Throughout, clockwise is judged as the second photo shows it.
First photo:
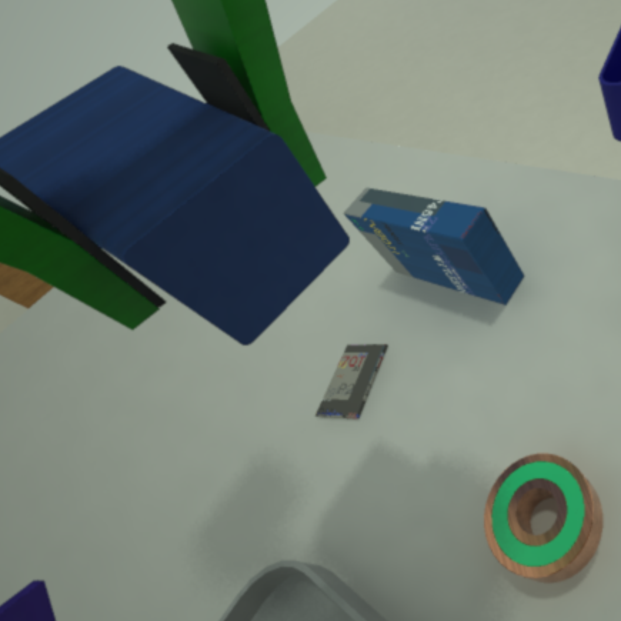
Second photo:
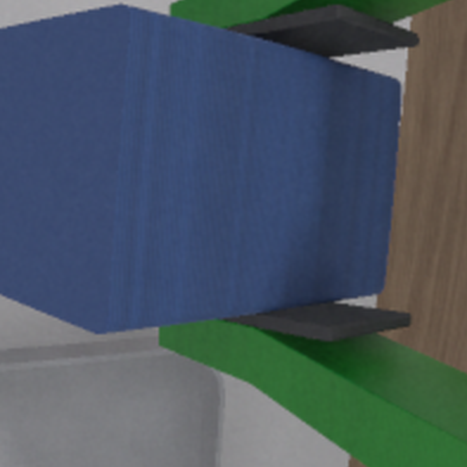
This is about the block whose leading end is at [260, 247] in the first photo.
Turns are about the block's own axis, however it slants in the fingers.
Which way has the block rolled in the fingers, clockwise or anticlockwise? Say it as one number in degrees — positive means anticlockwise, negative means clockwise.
-4
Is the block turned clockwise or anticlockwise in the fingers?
Clockwise
